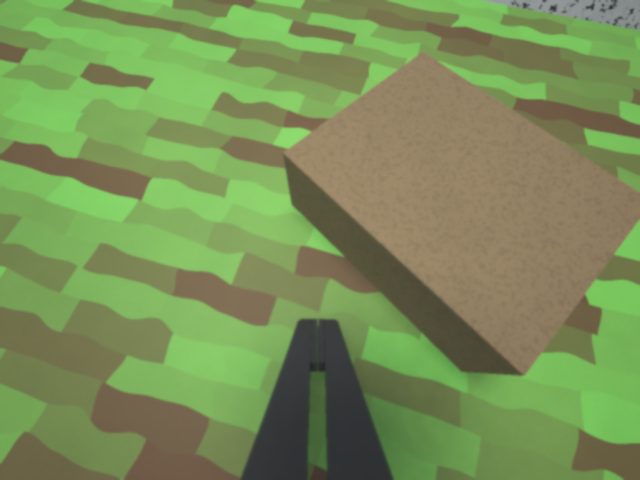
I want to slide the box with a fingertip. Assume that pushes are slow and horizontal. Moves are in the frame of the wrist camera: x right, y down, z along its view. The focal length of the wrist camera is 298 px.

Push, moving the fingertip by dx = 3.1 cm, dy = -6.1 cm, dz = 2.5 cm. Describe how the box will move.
It slides, and turns clockwise by about 30° (seen from above).

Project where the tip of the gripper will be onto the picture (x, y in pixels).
(388, 170)

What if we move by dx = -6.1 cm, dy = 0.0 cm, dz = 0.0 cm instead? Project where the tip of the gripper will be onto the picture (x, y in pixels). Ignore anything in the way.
(148, 322)

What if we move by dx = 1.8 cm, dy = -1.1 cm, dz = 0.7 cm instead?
(365, 288)
